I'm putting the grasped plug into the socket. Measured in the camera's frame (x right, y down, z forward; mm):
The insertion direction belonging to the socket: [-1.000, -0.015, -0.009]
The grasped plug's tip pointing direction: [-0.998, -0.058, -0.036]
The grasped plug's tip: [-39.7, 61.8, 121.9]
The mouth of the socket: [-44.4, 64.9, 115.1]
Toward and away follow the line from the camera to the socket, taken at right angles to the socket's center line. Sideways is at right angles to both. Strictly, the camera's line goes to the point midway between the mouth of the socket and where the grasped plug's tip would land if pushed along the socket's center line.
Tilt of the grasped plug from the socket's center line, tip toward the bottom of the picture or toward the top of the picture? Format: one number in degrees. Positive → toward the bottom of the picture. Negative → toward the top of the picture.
-1.4
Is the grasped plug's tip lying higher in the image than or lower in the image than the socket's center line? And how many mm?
Higher, 6.0 mm
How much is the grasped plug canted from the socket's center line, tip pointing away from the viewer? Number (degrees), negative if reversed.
-2.5
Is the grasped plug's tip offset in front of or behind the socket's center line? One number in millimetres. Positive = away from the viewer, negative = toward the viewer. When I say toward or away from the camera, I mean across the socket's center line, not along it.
4.5
